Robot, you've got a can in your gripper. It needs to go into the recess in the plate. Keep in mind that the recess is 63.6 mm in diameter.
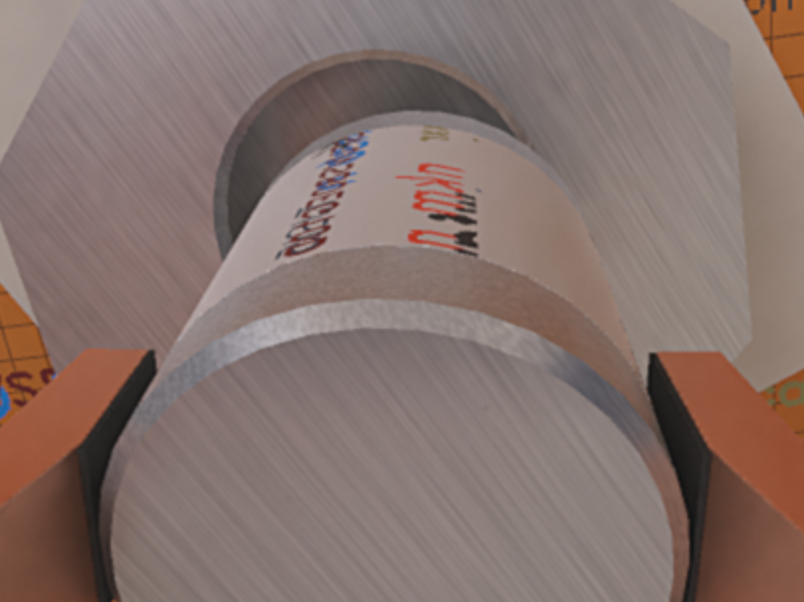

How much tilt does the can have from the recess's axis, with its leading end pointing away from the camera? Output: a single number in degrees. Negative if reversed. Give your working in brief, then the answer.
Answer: Leading end at (419, 279)
50 mm back along its center line: (403, 434)
If it were straight, that would be at (410, 415)
The difference has a component of 19.7 px farther from the camera
At about 6.8 px/mm, that's 19.7 / 6.8 = 2.9 mm
Its rear end leans asin(2.9 / 50) = 3° that way, so its leading end points closer to the camera
Answer: -3

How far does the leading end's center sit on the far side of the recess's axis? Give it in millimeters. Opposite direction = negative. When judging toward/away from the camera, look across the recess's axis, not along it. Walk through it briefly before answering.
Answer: Leading end at (419, 279), recess at (379, 220)
Gap along the axis ≈ 23.8 mm
Pushed straight in, it lands at (421, 238)
Its miss has a component of 12.2 px farther from the camera
Scale that way ≈ 4.72 px/mm
Offset = 12.2 / 4.72 = 2.6 mm
Answer: 2.6

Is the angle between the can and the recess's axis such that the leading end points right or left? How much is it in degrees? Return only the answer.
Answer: 1° right
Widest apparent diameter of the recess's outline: 315 px
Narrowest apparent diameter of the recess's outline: 299 px
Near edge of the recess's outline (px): (399, 61)
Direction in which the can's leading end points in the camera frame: [0.05, -0.40, 0.91]
